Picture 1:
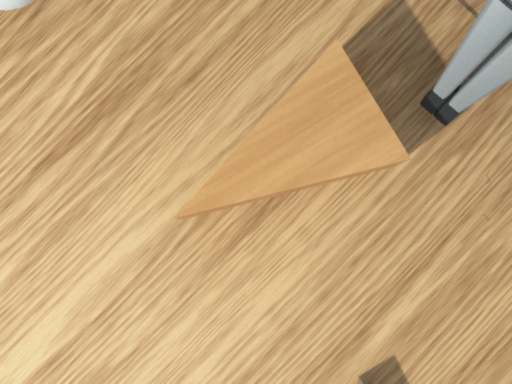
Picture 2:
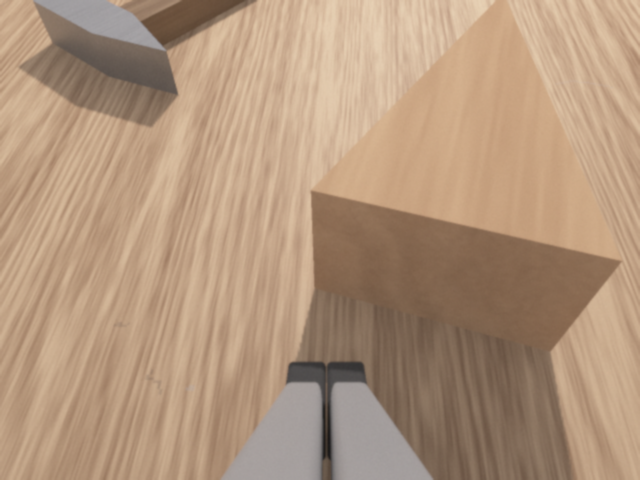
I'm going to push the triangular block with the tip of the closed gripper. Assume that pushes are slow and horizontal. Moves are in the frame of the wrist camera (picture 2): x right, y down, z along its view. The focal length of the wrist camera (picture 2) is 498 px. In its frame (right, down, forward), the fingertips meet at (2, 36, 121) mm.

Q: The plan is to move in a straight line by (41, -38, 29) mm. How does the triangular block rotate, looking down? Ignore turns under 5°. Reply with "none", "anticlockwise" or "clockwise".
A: anticlockwise

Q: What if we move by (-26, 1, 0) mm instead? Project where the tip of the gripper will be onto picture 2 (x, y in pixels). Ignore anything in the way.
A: (217, 390)
